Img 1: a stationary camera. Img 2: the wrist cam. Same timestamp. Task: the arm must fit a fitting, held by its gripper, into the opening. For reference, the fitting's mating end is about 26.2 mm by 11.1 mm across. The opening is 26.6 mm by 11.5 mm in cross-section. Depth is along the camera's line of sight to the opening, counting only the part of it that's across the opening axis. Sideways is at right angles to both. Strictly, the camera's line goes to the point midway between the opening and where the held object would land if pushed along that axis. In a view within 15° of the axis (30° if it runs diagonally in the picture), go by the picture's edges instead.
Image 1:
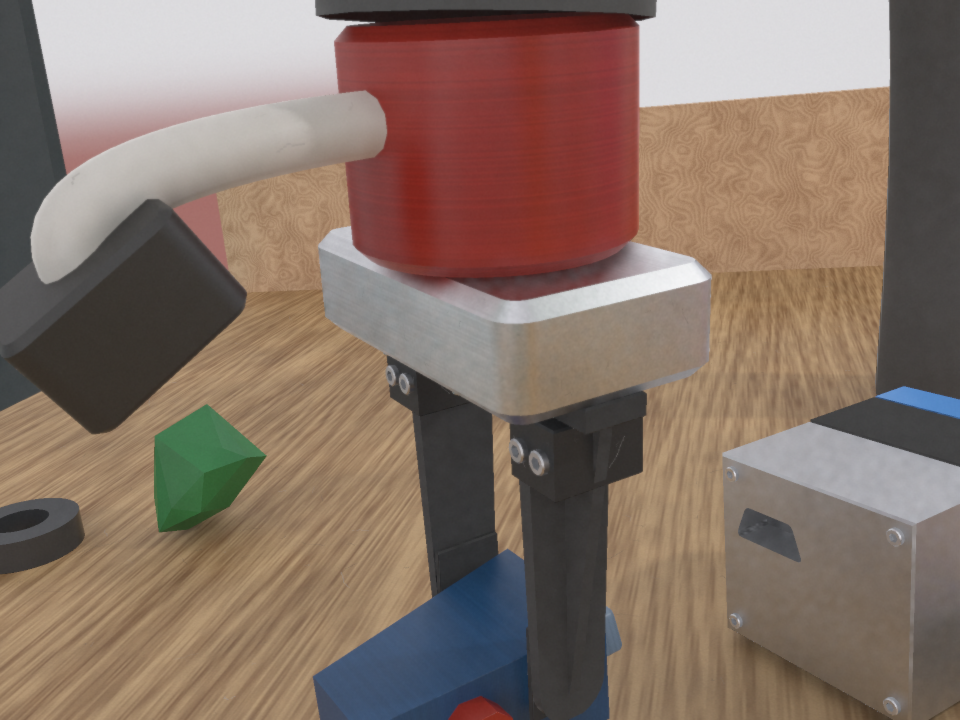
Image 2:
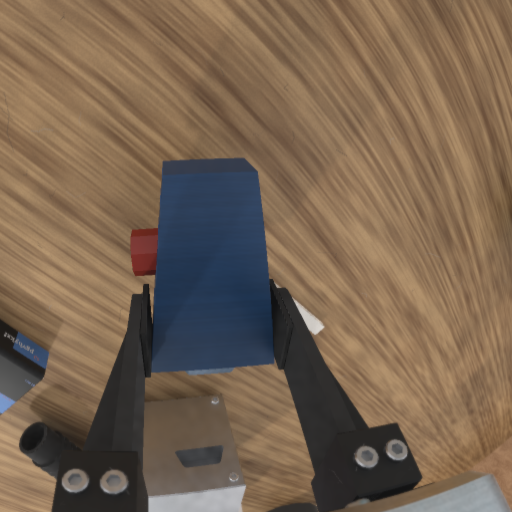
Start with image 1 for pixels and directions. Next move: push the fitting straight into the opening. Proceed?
No. Swing the fitting's tail end 3 degrees toward the top of the picture, pivoting on its leading end. Roll it 5 degrees anticlockwise, as seen from its tail end. Move the fitting 1.6 mm toward the top of the picture and 4.3 mm toward the viewer. Then guide it straight in.
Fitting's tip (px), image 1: (593, 612)
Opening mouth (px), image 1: (768, 532)
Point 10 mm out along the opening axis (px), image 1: (745, 542)
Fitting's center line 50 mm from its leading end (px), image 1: (445, 684)
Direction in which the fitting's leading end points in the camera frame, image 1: [0.83, -0.26, 0.49]
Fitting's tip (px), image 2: (209, 364)
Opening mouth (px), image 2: (200, 456)
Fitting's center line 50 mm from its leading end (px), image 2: (208, 255)
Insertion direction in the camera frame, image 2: [0.02, 0.83, 0.55]
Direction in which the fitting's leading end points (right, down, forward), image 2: [0.05, 0.85, 0.52]
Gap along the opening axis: 67.8 mm
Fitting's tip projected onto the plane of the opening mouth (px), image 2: (204, 450)
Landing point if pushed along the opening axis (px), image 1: (762, 540)
